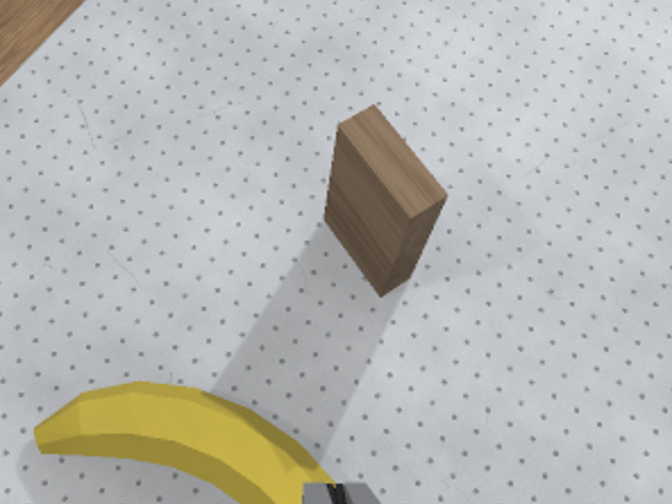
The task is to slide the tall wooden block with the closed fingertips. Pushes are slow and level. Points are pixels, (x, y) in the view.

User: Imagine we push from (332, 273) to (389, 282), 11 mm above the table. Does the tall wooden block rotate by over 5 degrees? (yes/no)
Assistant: yes
